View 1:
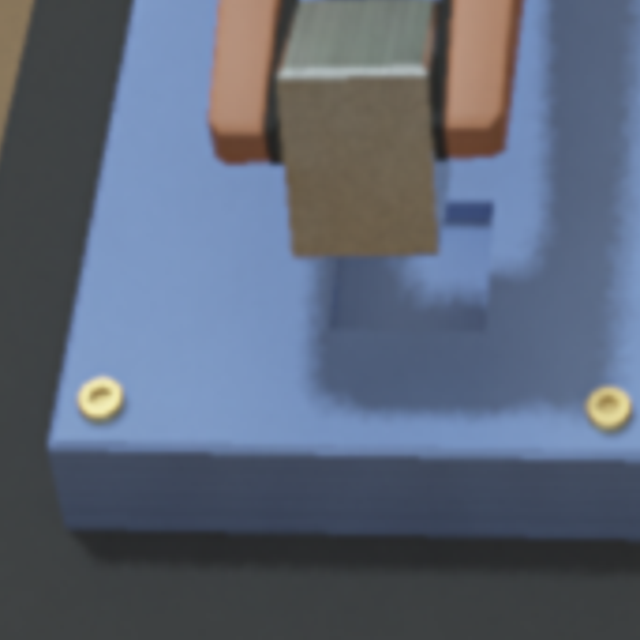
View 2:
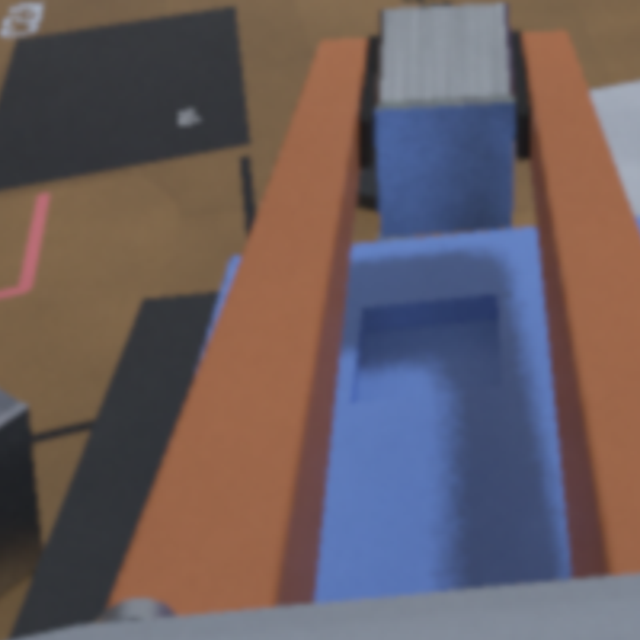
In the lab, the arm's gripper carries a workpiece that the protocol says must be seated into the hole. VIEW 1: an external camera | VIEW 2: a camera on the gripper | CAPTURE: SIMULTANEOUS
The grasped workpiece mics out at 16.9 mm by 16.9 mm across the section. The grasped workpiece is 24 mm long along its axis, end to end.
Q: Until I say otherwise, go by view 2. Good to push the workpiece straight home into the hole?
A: No. Swing the workpiece's top 21° away from the camera, pivoting on its leading end. Move the workpiece 4 mm left and 7 mm toward the camera. Then slide it straight in.
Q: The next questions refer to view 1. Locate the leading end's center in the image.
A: (373, 219)
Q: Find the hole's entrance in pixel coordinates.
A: (413, 264)
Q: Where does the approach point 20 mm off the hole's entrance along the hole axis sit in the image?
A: (404, 161)
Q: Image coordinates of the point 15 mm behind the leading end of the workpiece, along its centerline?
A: (364, 105)
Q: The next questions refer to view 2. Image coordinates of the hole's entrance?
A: (428, 344)
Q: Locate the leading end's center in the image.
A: (446, 182)
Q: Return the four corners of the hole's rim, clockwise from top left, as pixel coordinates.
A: (362, 307), (497, 293), (502, 386), (350, 403)
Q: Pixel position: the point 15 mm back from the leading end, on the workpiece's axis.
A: (445, 102)
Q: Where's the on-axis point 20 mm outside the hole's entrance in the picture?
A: (420, 202)
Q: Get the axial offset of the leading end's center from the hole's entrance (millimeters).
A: 18 mm
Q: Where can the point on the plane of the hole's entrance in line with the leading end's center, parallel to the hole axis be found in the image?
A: (453, 308)
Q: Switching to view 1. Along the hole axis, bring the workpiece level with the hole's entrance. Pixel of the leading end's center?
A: (382, 313)
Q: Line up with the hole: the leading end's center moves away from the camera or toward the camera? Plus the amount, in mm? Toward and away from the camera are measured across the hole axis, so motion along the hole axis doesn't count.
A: Away, 6 mm
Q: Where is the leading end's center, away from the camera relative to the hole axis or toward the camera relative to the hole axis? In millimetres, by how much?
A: Toward, 6 mm
